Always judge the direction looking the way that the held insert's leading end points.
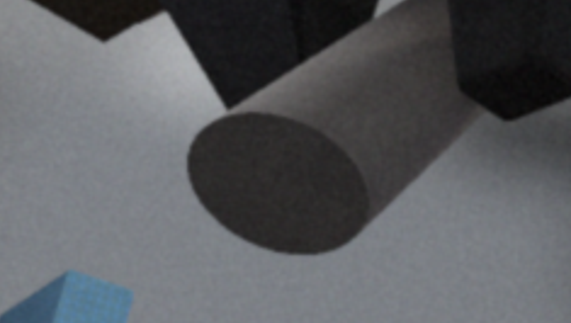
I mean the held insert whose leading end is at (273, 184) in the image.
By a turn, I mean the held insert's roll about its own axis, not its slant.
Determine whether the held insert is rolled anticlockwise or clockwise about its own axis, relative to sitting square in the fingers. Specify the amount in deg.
anticlockwise, 31°
